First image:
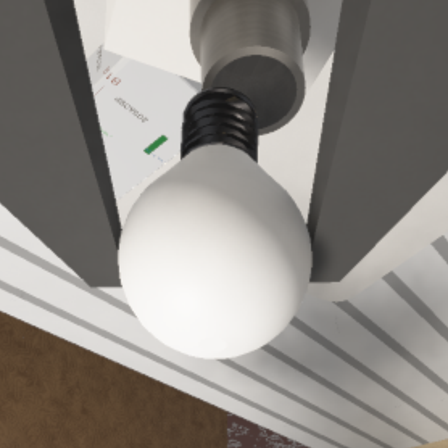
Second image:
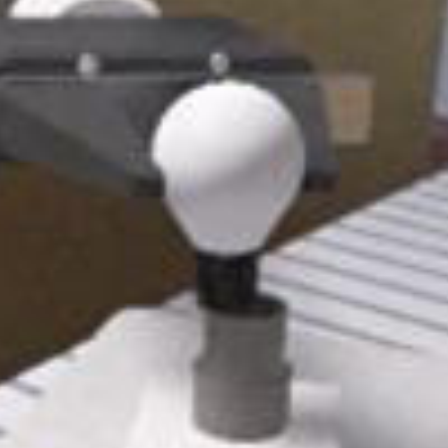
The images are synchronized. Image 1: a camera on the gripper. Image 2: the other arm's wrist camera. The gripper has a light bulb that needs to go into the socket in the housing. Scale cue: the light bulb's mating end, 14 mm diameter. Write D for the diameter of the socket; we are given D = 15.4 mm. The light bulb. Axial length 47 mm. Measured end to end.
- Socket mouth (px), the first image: (253, 94)
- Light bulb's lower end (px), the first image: (220, 118)
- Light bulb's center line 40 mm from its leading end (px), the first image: (213, 304)
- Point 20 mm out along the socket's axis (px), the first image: (258, 183)
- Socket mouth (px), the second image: (247, 304)
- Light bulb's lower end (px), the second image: (227, 304)
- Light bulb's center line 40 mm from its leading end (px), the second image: (229, 120)
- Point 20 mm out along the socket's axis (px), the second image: (254, 217)
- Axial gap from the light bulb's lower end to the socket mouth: 1.8 mm
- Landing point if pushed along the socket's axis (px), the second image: (226, 311)
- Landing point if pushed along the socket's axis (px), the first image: (220, 111)
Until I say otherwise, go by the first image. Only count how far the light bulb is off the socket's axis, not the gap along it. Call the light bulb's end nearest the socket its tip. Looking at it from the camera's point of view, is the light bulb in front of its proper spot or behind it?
behind
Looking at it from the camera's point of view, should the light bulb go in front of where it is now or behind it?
front
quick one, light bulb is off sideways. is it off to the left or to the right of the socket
to the left
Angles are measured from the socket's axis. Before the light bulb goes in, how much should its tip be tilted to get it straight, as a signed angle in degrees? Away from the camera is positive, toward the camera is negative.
-2°
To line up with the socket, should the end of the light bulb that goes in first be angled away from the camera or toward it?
toward
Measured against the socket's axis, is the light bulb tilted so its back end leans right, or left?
Left
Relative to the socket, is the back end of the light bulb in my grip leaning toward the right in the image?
No
